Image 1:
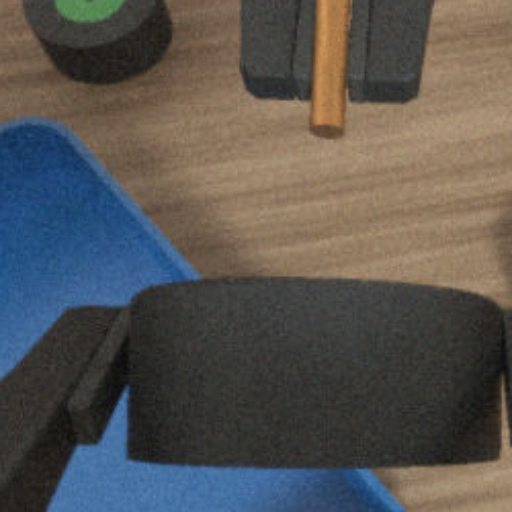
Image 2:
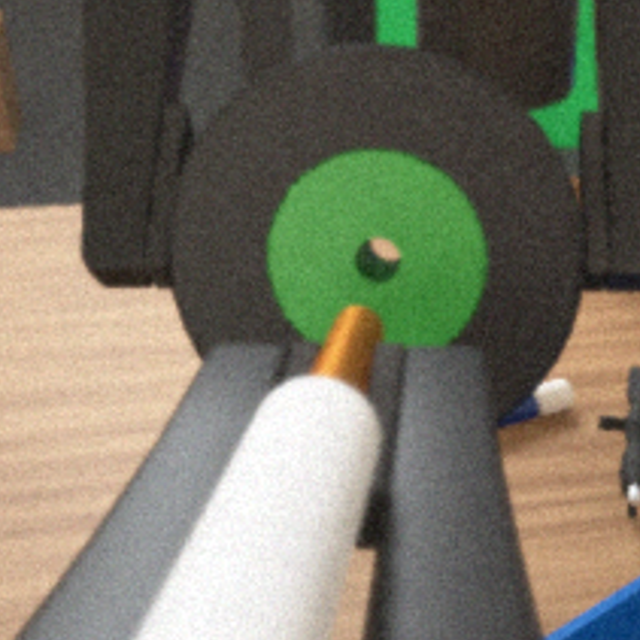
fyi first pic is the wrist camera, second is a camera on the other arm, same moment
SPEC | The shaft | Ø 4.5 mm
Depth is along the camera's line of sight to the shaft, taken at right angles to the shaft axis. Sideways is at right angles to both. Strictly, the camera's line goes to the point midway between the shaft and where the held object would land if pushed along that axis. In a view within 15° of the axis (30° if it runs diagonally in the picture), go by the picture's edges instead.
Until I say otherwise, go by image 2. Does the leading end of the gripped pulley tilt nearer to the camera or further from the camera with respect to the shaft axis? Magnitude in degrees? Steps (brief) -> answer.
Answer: Leading end at x=377, y=260
10 mm back along its center line: x=384, y=248
If it were straight, that would be at x=386, y=239
The difference has a component of 8.7 px further from the camera
At about 8.58 px/mm, that's 8.7 / 8.58 = 1.0 mm
Its tail end leans asin(1.0 / 10) = 6° that way, so its leading end points nearer to the camera
Final answer: nearer, 6 degrees
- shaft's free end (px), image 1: x=326, y=131
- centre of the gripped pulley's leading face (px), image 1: x=322, y=302
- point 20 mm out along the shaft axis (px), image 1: x=320, y=282
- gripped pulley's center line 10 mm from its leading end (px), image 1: x=321, y=383
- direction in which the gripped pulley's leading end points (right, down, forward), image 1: [0.01, -1.00, 0.05]
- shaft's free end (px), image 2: x=358, y=330
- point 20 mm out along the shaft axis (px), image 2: x=380, y=275
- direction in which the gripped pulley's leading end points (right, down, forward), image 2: [0.04, 0.25, -0.97]
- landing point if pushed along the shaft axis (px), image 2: x=352, y=320
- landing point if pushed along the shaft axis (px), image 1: x=330, y=129

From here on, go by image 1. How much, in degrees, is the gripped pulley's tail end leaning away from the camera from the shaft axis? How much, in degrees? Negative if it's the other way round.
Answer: 6

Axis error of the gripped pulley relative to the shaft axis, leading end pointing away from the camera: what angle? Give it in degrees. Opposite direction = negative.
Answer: -6
